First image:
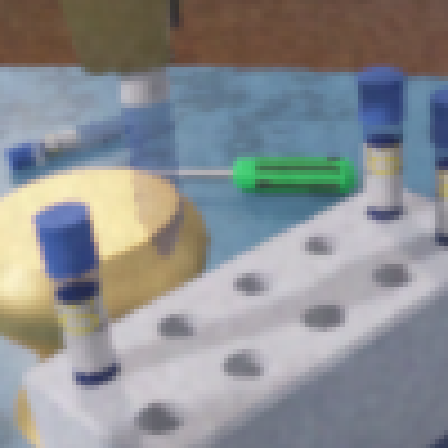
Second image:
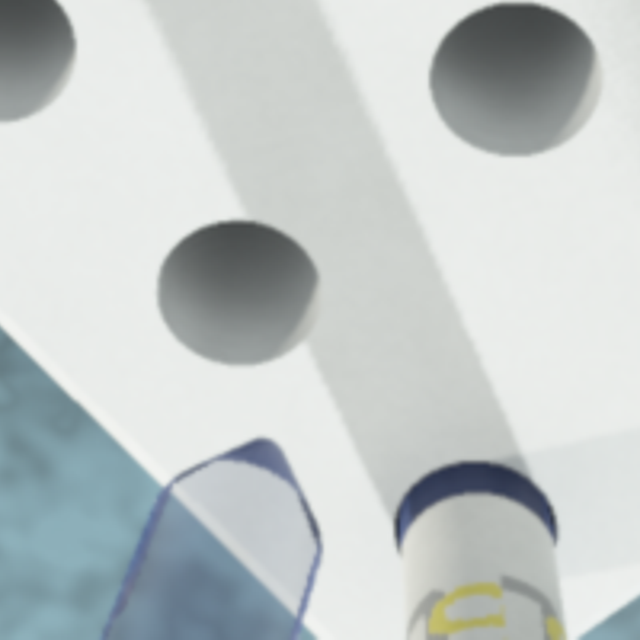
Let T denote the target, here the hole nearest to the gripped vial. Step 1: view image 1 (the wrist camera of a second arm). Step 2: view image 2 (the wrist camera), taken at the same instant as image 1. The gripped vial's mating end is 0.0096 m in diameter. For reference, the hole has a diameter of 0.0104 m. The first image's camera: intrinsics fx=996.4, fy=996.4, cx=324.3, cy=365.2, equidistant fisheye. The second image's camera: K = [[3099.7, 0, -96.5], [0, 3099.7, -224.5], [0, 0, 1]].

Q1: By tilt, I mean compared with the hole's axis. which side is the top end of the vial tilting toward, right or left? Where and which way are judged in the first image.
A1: right
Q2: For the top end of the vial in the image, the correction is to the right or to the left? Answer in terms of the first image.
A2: left
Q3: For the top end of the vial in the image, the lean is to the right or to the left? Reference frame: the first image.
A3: right
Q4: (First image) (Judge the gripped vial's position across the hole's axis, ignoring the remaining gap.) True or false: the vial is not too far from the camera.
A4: True
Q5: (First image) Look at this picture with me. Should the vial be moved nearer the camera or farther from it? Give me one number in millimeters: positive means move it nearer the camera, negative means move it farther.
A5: -1.7 mm
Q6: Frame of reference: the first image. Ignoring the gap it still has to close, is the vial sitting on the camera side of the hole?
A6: Yes
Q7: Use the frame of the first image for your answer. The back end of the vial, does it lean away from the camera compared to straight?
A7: Yes
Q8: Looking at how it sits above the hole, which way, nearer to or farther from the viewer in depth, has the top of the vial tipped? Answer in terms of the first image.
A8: Away from the viewer
